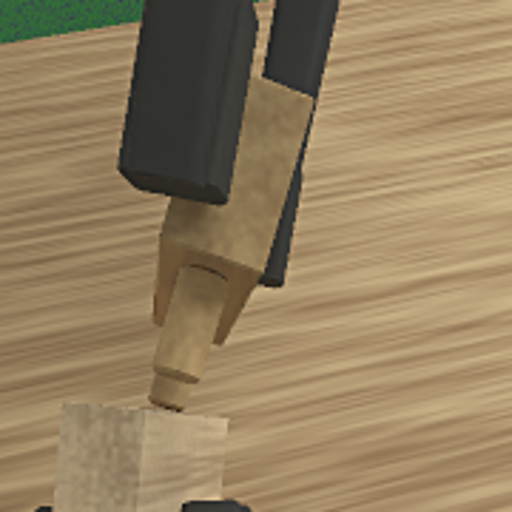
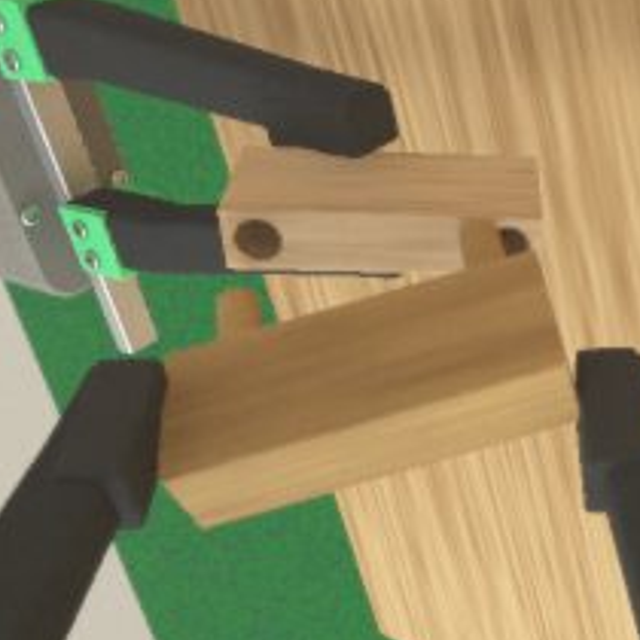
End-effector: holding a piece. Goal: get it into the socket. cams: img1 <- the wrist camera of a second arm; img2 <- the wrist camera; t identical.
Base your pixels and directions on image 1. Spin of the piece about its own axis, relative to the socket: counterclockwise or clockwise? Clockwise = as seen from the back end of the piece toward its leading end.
Counterclockwise

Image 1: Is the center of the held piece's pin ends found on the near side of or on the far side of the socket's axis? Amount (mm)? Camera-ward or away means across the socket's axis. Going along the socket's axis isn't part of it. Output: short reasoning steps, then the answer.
Image 1: leading end at (169, 394), socket at (159, 411)
Image 2: leading end at (358, 265), socket at (384, 244)
Let g be the gap along the axis, d the offset away from image 1's camera, and s the offset to the right in image 1
s ≈ 1.3 mm
In image 1 it looks 2.8 mm out along the axis: 1.0 g + 0.01 d = 2.8
In image 2 it looks -3.8 mm across the axis (right is positive): 0.91 d + 0.41 s = -3.8
Solving: g = 2.8 mm, d = -4.8 mm
So: Near side, 4.8 mm

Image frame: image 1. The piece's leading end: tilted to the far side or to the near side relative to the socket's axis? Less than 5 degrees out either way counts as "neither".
Near side

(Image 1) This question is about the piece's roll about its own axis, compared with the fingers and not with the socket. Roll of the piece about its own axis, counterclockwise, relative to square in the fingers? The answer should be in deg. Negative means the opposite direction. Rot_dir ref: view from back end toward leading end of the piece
13

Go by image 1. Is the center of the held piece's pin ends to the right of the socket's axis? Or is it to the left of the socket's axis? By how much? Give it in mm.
Right, 1.3 mm

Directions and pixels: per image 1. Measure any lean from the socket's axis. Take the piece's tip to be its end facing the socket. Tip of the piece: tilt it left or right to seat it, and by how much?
Right by 11°

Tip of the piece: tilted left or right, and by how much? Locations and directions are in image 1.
Left by 11°
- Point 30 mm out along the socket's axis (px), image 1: (177, 223)
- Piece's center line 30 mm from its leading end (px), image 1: (223, 214)
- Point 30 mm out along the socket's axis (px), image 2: (370, 353)
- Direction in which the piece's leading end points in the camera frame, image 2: [-0.22, -0.74, 0.64]
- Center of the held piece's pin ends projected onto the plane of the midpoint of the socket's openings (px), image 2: (360, 256)
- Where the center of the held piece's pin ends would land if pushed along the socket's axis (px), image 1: (167, 412)

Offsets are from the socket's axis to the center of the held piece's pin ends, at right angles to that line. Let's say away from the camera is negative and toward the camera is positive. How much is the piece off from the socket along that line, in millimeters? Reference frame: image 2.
-3.2 mm

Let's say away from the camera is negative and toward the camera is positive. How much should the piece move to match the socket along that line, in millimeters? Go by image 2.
+3.2 mm
